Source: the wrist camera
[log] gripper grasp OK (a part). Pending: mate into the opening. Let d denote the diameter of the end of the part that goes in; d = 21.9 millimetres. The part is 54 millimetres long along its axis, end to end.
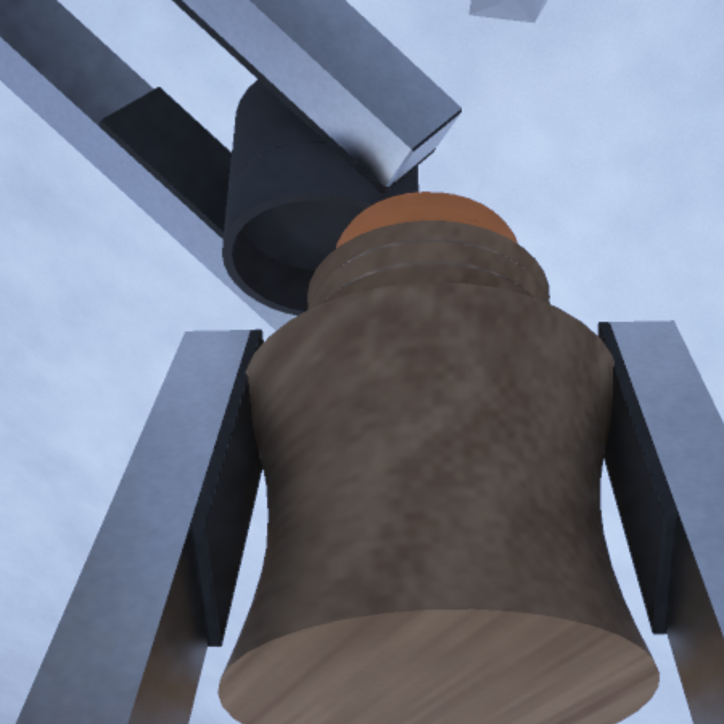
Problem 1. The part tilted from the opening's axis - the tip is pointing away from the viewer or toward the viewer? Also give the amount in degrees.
Away, 1.4 deg
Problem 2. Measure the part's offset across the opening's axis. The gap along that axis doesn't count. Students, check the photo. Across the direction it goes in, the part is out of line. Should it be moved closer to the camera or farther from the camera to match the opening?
Farther
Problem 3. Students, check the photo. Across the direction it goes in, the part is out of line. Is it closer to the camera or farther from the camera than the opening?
Closer
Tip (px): (427, 253)
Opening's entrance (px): (321, 260)
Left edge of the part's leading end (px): (340, 251)
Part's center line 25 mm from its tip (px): (432, 431)
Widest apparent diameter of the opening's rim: 178 px
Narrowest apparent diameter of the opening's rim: 112 px
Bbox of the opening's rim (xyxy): [232, 200, 410, 313]
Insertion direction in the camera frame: [-0.03, -0.85, 0.53]
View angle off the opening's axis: 50.9 deg
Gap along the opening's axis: 9.3 mm
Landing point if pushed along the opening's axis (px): (426, 194)
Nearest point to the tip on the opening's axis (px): (319, 317)
